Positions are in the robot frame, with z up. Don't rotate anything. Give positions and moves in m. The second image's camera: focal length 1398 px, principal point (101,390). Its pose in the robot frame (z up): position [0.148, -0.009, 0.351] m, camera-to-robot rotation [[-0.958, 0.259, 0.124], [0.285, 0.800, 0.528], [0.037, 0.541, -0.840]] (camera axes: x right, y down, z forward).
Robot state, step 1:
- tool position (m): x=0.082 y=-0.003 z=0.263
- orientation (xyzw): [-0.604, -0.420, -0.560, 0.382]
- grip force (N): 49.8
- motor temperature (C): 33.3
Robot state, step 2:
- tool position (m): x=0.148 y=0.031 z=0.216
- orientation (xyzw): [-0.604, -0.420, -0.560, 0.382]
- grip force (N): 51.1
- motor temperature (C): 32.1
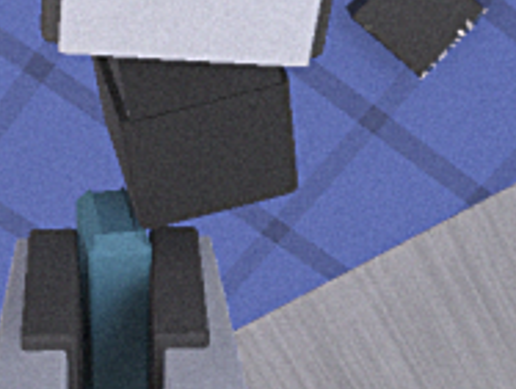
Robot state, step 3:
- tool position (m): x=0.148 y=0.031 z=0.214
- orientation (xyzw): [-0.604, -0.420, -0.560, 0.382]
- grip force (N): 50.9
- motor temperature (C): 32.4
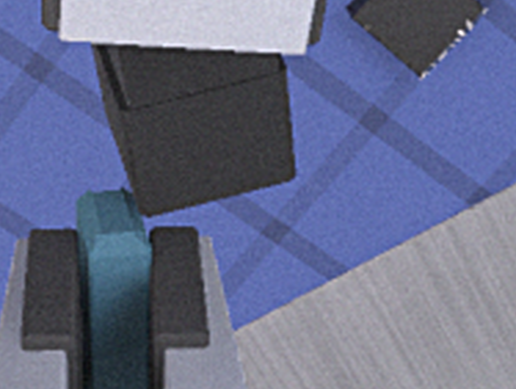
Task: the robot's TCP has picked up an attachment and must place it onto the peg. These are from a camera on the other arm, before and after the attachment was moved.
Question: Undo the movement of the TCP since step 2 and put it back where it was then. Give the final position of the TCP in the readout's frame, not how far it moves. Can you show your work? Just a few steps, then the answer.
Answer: Now at x=0.148 y=0.031 z=0.214
Move by x=0.000 y=0.000 z=0.002
x: 0.148 + 0.000 = 0.148
y: 0.031 + 0.000 = 0.031
z: 0.214 + 0.002 = 0.216
Answer: x=0.148 y=0.031 z=0.216
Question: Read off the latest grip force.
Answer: 50.9 N
